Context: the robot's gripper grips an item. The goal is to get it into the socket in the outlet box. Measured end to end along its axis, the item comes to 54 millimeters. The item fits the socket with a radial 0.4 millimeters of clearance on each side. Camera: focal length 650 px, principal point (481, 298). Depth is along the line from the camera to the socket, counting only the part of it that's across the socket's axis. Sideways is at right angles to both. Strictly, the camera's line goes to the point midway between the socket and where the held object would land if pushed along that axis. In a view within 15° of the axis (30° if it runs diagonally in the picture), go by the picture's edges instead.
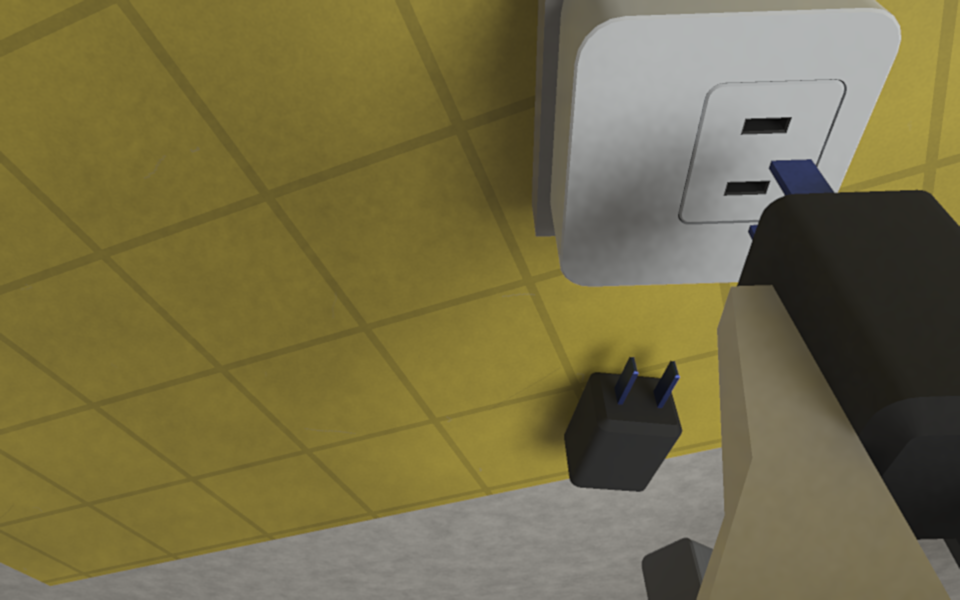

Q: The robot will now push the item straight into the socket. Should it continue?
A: Yes. It's lined up and straight, so push it straight in.
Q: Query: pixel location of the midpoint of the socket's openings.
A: (756, 158)
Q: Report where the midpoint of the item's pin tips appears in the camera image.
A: (777, 195)
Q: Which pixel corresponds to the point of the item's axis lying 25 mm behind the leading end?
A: (839, 302)
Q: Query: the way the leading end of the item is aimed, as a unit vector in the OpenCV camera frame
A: [-0.02, -0.70, 0.72]
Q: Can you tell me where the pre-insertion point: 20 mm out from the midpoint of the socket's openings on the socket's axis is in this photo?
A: (797, 228)
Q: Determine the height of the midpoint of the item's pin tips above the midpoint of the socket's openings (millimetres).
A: 11.2
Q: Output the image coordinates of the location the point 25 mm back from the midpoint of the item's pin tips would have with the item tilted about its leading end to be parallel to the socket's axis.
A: (839, 302)
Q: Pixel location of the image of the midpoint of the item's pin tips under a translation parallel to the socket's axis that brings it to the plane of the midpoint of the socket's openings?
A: (755, 158)
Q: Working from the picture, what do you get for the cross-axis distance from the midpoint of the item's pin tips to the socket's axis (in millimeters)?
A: 0.1
